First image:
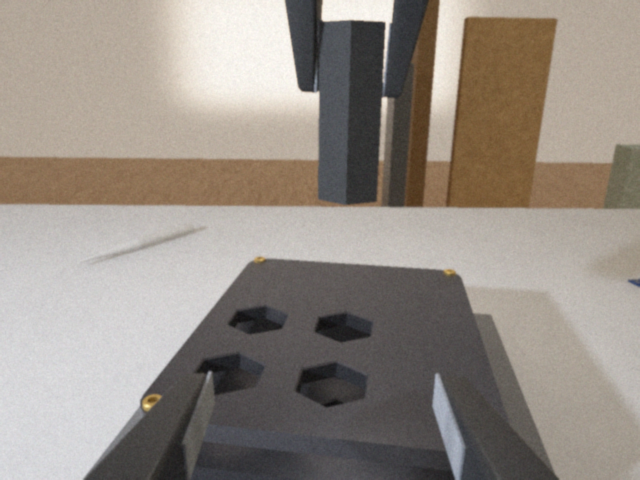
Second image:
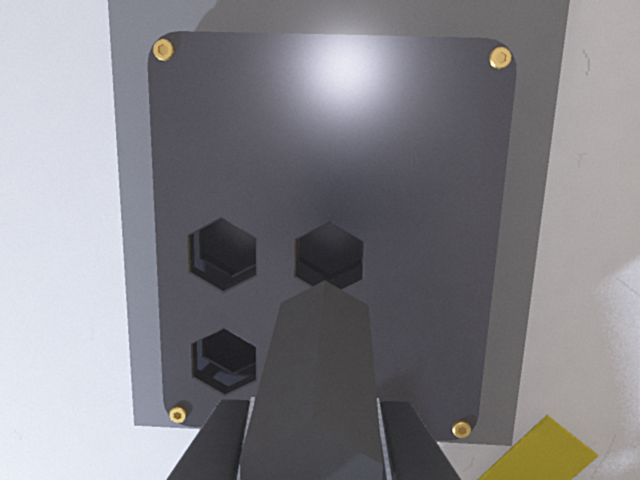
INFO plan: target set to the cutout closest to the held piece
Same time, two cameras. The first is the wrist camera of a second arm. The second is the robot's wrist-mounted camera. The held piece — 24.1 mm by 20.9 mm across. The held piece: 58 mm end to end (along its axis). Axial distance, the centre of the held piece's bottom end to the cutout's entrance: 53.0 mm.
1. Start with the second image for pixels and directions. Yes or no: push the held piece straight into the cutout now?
Yes. It's lined up and straight, so guide it straight in.
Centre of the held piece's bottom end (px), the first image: (348, 196)
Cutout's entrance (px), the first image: (343, 325)
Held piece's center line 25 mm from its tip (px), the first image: (350, 126)
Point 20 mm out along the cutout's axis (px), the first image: (345, 279)
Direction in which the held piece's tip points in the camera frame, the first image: [-0.01, 0.94, 0.33]
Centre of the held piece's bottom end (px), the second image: (324, 327)
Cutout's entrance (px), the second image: (329, 260)
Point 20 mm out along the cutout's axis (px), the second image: (328, 281)
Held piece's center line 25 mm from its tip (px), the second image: (319, 380)
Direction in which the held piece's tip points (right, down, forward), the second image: [0.06, -0.28, 0.96]
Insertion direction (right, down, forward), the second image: [0.06, -0.27, 0.96]
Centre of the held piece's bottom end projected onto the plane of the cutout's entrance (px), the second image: (329, 259)
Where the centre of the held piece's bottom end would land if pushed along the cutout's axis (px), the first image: (343, 325)
